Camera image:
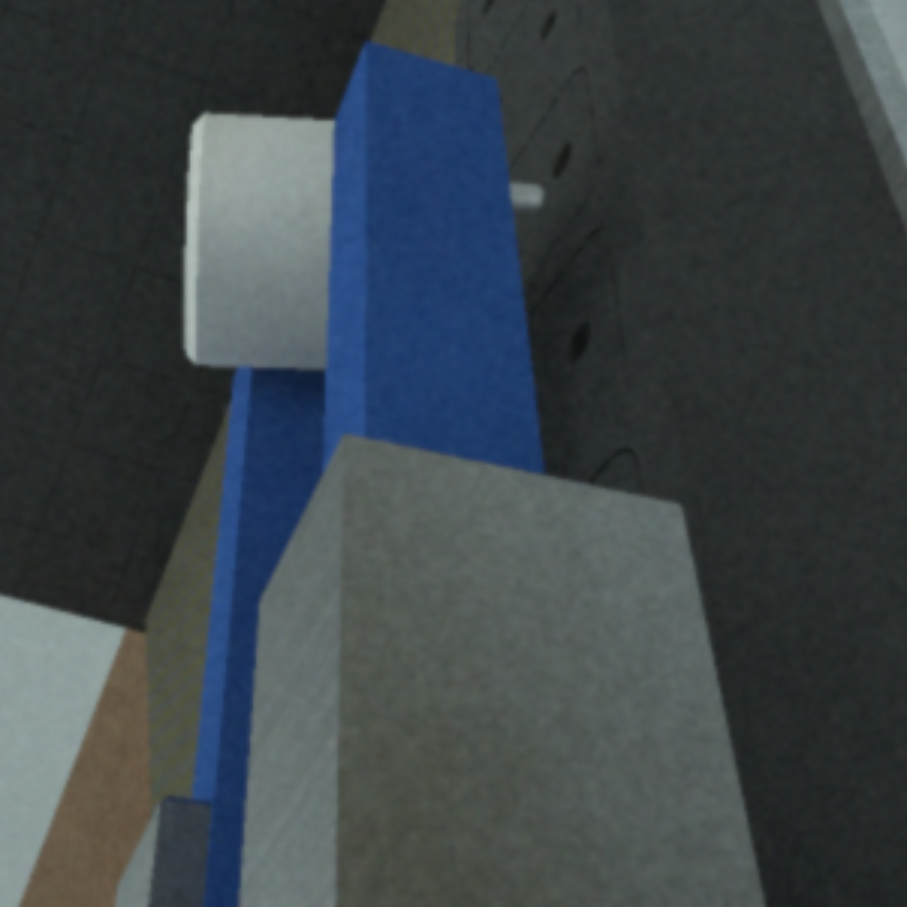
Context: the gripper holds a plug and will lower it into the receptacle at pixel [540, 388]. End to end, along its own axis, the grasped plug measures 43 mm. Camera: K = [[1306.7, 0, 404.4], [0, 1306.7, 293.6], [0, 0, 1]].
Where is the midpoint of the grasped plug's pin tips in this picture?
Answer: x=526, y=257
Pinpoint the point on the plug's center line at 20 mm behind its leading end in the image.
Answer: x=373, y=250
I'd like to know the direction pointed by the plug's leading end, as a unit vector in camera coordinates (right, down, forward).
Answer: [0.99, 0.04, 0.13]
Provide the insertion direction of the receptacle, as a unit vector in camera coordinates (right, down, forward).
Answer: [0.91, 0.32, 0.27]
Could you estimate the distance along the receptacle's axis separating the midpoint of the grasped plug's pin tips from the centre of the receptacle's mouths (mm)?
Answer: 5
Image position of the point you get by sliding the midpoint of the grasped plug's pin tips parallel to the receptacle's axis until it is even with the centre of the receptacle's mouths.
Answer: x=563, y=271
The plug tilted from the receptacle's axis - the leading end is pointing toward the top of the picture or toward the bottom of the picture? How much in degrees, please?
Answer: 17 degrees up
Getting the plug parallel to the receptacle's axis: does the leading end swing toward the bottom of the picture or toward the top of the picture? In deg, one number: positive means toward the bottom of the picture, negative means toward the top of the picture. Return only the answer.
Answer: +17
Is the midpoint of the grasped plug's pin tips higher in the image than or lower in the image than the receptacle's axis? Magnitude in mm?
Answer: 15 mm higher
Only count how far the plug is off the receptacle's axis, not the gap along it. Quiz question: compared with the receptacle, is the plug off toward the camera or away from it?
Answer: Away from it
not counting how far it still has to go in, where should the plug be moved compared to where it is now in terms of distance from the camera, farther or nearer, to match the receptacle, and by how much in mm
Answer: nearer, 6 mm
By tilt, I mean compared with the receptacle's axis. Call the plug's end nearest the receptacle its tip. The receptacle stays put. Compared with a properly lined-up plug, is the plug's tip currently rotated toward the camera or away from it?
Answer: The tip is rotated 8° toward the camera.
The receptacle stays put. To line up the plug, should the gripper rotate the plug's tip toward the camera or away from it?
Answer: Rotate the tip 8° away from the camera.
